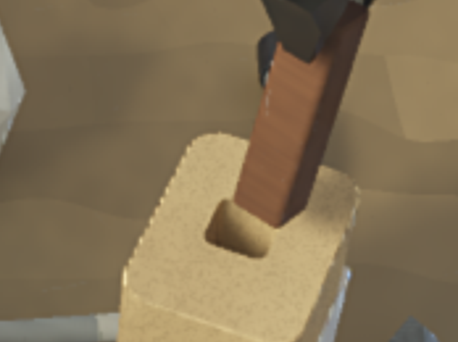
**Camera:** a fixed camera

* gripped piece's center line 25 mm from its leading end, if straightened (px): [277, 156]
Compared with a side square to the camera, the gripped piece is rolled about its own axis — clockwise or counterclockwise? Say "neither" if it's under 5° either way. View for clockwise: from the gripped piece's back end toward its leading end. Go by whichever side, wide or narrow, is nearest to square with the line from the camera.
clockwise
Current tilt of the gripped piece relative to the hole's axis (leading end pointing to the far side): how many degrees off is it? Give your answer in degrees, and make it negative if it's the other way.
-10
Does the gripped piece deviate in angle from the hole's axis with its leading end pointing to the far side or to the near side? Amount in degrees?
10° to the near side
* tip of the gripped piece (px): [269, 205]
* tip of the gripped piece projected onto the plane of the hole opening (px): [263, 233]
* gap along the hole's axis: 15.5 mm
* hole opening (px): [242, 228]
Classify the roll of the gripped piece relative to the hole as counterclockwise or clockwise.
clockwise
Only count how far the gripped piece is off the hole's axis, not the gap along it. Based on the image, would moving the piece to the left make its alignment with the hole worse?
No
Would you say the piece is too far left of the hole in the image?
No
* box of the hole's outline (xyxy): [199, 194, 285, 262]
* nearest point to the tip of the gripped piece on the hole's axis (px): [247, 199]
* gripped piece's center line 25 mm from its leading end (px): [286, 149]
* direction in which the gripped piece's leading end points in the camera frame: [-0.23, 0.75, 0.61]
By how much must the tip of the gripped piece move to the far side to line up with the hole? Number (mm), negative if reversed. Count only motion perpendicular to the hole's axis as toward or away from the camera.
0.8
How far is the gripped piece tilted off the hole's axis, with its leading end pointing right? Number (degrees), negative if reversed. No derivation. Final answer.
-6
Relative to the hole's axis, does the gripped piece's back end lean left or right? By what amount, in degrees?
6° right
